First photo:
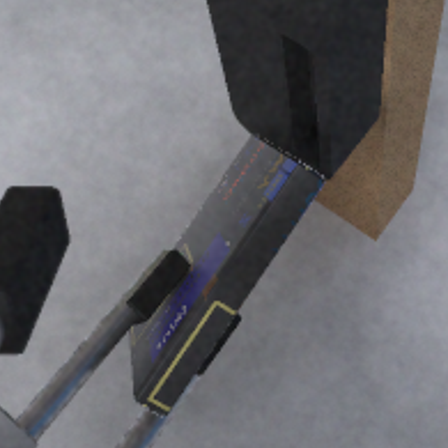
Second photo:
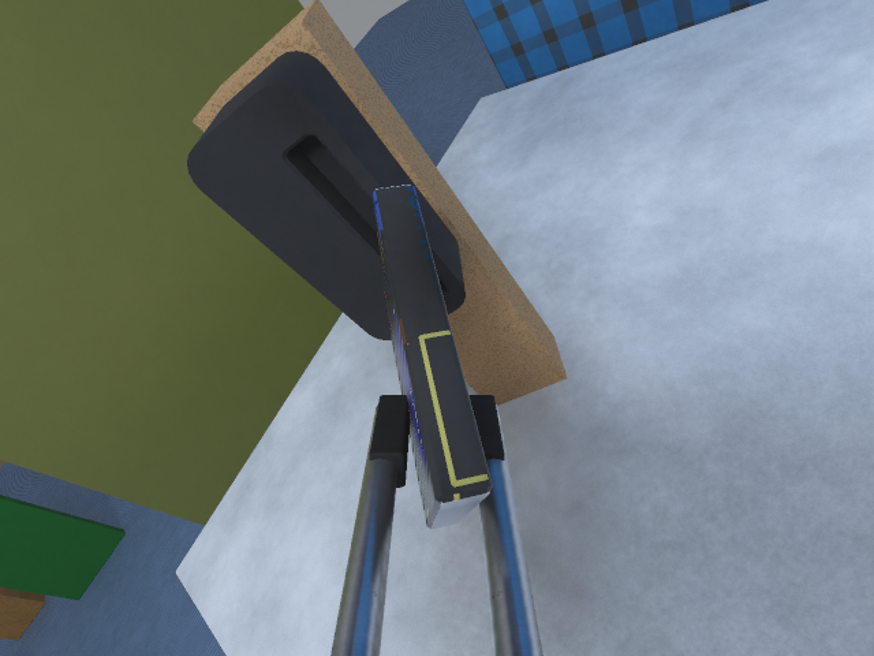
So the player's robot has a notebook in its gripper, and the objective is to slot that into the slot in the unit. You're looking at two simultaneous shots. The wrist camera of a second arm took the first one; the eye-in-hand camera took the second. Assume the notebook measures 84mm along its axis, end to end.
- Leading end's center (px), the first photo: (285,152)
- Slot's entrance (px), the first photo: (300,107)
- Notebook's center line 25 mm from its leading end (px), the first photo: (244,213)
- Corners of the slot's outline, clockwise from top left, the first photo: (278,33), (311,53), (318,167), (292,150)
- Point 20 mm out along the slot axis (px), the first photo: (265,149)
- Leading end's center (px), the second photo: (398,267)
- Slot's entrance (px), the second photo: (377,233)
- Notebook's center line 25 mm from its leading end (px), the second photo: (411,328)
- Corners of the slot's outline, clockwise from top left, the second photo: (283,156), (312,134), (449,291), (424,304)
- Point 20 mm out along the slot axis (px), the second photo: (375,267)
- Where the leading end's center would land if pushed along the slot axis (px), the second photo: (398,243)
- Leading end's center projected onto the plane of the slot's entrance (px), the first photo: (309,124)
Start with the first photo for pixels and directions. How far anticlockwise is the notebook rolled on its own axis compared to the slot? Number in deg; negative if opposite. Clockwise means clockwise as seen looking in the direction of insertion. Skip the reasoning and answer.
-33
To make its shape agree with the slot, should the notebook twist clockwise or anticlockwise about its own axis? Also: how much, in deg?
33° anticlockwise
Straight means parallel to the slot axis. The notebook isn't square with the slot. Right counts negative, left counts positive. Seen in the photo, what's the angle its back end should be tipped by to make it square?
6°
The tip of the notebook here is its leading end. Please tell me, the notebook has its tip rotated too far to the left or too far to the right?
Too far to the left.
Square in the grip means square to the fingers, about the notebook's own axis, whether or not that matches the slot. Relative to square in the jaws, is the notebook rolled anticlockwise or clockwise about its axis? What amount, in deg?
2° clockwise
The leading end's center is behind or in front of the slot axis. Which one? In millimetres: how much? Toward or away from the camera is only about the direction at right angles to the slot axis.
6 mm behind
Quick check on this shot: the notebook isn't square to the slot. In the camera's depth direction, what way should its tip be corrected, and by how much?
Away from the camera, 18°
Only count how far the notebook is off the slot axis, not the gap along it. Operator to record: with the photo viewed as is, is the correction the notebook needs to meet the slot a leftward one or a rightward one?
Leftward
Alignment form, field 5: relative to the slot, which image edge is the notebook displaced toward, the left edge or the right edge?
Right edge
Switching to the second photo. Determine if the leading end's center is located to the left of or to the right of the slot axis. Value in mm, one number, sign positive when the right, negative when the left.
8
